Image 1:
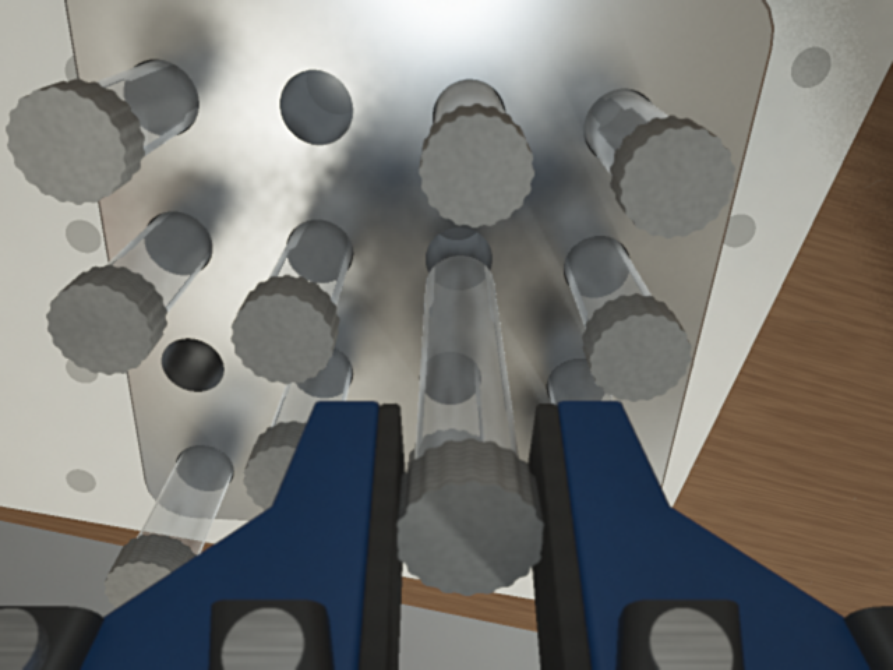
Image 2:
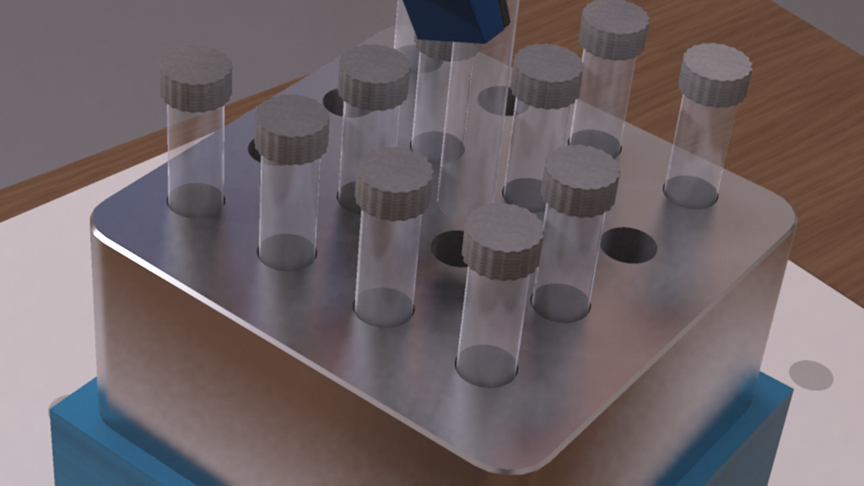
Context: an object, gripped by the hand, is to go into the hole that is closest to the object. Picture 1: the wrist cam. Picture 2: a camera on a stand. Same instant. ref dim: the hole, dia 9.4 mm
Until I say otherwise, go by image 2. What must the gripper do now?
It's lined up and straight, so slide it straight in.
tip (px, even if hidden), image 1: (459,284)
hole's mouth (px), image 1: (458,259)
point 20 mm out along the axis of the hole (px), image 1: (461,324)
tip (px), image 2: (464,206)
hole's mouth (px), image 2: (460,248)
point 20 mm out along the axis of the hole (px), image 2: (471,146)
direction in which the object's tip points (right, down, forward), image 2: [-0.08, 0.78, 0.62]
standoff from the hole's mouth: 0.0085 m
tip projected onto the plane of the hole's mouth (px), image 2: (460,248)
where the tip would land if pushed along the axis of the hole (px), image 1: (458,260)
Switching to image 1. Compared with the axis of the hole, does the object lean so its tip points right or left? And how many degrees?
0.0 degrees
